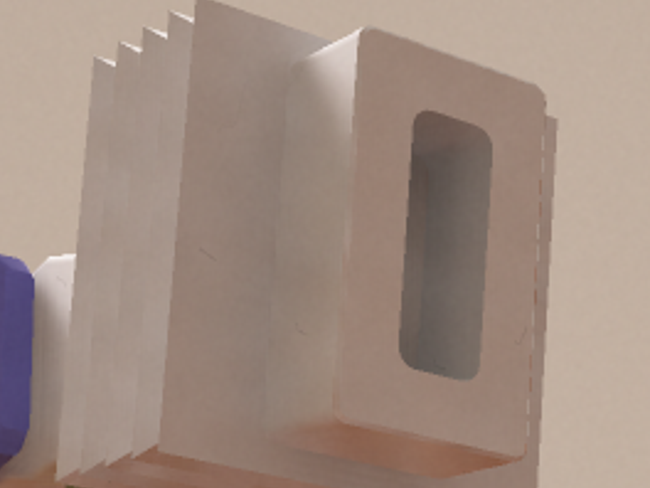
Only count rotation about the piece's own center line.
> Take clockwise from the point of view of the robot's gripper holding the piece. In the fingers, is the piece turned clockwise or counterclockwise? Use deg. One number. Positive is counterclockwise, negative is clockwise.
0
